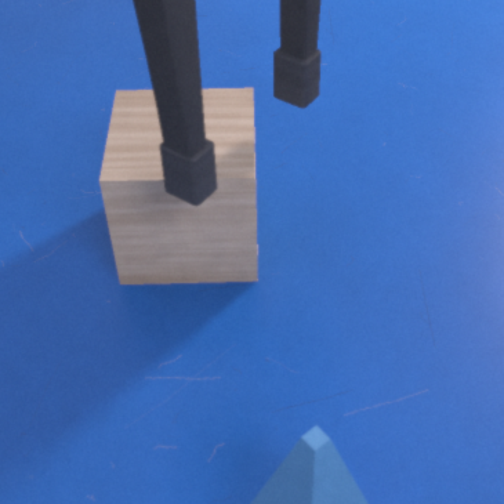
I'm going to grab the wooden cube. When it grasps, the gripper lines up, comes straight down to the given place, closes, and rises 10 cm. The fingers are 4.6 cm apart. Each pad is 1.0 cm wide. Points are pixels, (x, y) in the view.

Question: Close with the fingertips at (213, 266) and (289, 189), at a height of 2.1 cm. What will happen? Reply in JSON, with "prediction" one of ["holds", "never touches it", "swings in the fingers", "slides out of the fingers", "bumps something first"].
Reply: {"prediction": "slides out of the fingers"}
